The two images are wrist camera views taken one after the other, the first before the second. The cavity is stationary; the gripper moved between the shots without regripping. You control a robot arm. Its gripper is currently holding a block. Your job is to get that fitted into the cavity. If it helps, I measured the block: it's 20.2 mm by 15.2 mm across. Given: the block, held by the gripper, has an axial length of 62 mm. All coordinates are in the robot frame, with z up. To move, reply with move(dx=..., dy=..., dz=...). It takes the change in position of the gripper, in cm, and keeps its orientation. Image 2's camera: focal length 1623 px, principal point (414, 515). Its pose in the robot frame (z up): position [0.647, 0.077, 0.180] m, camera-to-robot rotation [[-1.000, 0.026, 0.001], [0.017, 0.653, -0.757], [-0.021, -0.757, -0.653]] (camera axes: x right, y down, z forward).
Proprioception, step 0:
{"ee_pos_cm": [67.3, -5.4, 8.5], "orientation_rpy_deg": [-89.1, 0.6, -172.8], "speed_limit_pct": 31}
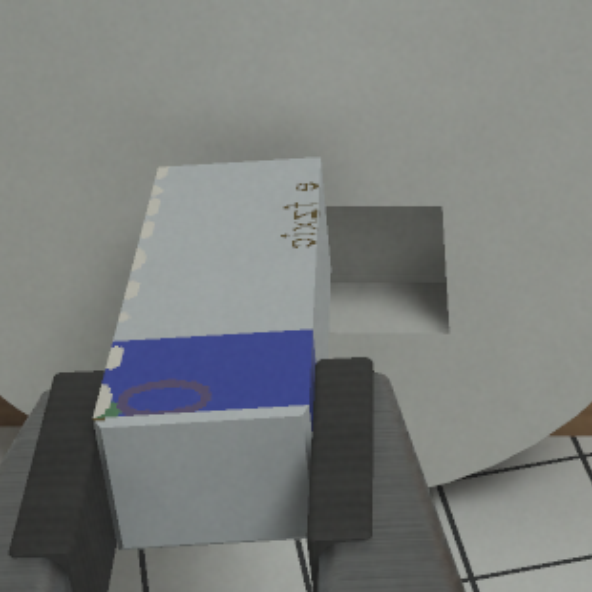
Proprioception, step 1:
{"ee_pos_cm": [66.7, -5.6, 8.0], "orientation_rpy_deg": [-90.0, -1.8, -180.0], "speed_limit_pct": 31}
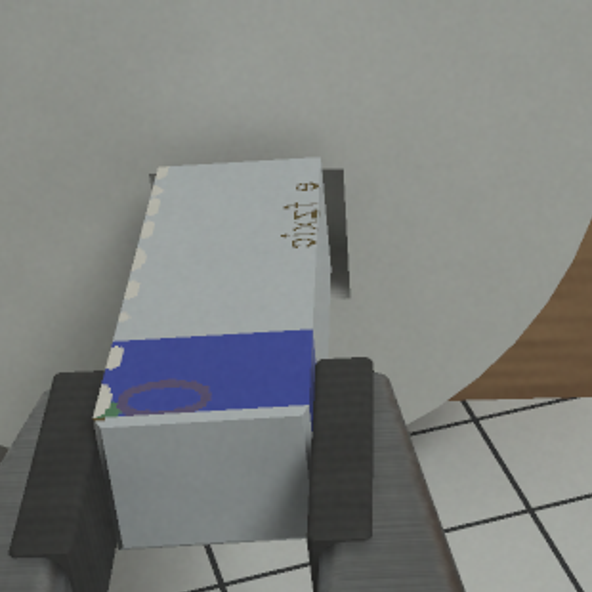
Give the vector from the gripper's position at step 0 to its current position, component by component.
[-0.6, -0.2, -0.5]
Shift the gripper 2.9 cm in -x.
move(dx=-2.9, dy=0.0, dz=0.0)
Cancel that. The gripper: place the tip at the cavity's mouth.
move(dx=0.0, dy=-0.4, dz=-0.6)
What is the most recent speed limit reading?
31%
